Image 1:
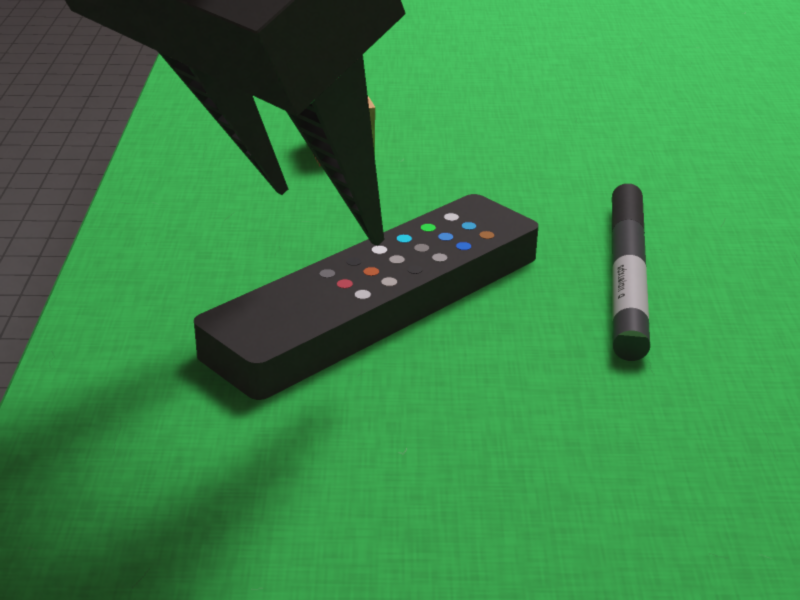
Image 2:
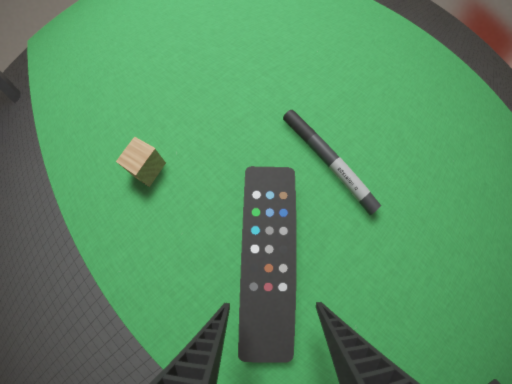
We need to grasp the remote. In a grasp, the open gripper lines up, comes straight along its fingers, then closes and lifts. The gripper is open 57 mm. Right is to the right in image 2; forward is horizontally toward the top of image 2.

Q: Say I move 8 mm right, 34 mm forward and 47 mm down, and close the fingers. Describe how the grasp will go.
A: A finger hits the remote on the way in.

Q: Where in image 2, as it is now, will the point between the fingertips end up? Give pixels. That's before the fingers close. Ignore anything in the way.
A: [279, 258]

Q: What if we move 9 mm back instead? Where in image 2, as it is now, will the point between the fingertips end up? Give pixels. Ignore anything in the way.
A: [273, 319]

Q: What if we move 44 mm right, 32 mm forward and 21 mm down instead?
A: [327, 258]

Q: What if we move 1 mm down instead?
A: [273, 306]

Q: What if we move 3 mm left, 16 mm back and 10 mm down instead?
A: [268, 326]
